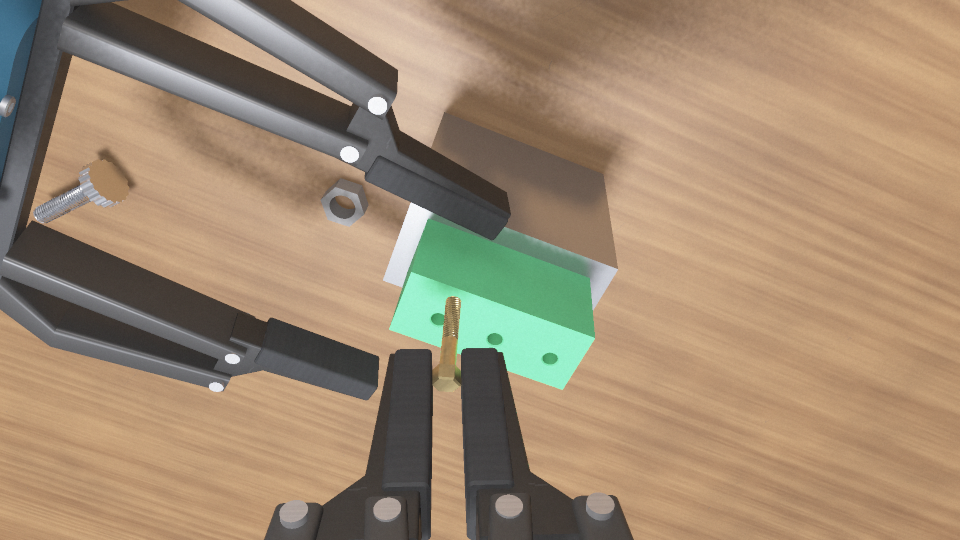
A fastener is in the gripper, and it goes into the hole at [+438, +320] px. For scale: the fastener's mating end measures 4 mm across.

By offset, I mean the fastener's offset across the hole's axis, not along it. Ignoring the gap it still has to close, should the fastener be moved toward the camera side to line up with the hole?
No
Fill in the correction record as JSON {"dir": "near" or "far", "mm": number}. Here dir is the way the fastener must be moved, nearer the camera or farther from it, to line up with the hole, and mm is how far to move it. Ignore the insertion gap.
{"dir": "far", "mm": 15.8}
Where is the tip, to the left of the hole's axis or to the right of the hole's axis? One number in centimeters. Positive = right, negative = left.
0.28
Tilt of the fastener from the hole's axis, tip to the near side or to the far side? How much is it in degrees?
near side, 15°
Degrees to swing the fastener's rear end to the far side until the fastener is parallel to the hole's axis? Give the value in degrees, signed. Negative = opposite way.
-15
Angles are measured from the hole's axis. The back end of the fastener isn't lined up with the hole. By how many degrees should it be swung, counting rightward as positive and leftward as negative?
-5°
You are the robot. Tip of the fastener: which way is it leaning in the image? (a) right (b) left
b
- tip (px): (453, 300)
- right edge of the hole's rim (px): (446, 321)
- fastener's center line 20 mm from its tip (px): (447, 368)
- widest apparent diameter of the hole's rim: 16 px
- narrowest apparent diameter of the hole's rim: 12 px
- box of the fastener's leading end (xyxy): [445, 295, 461, 305]
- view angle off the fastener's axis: 52°
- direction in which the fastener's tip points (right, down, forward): [0.06, -0.76, 0.65]
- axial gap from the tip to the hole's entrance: 1.08 cm
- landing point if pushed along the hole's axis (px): (458, 276)
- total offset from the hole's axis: 1.60 cm
